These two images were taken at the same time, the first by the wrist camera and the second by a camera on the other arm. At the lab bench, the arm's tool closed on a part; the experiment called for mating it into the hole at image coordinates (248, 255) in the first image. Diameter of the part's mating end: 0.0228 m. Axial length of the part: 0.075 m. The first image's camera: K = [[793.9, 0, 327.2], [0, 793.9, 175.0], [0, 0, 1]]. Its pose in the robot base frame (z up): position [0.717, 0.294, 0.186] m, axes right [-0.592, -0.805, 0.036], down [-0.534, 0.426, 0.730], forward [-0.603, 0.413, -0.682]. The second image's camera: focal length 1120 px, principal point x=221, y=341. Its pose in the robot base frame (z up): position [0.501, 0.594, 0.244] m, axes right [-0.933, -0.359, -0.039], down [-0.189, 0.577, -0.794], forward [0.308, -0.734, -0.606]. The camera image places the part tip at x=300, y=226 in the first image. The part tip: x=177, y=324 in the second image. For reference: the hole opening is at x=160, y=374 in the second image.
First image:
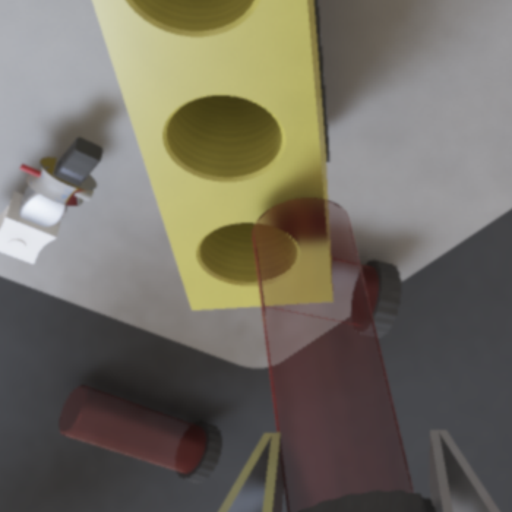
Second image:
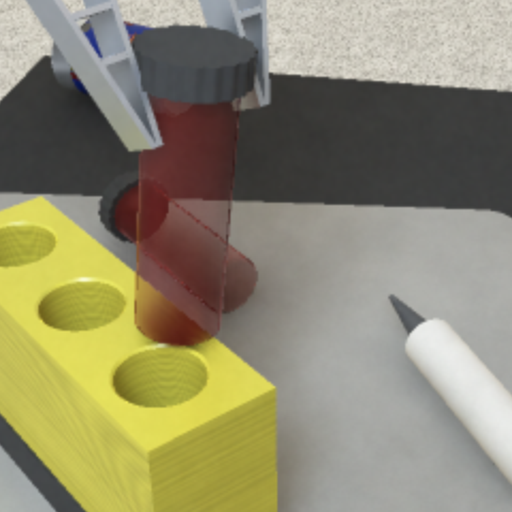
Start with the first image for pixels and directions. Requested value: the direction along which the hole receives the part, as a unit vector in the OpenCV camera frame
[-0.04, -0.73, 0.68]
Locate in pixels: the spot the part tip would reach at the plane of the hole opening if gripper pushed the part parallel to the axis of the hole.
x=300, y=219
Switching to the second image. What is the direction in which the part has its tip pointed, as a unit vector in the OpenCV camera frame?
[-0.07, 0.83, 0.56]
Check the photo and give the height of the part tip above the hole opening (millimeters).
2.2 mm
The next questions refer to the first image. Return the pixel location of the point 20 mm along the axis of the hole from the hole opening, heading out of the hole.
x=245, y=326
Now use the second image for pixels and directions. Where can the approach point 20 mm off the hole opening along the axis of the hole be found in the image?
x=154, y=309
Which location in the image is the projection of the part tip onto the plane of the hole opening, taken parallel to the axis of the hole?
x=178, y=330
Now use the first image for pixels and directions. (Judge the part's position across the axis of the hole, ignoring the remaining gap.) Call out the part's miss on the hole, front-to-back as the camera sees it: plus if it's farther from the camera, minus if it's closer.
-13.9 mm
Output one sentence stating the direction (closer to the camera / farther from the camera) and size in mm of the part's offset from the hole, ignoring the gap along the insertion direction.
The part is 13.9 mm closer to the camera.
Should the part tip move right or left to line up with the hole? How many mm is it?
Left, 12.3 mm
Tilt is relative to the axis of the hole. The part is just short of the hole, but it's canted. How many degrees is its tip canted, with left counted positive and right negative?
+7°
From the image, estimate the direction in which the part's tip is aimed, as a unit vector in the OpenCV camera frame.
[-0.16, -0.73, 0.67]
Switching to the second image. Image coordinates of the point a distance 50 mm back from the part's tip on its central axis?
x=188, y=148
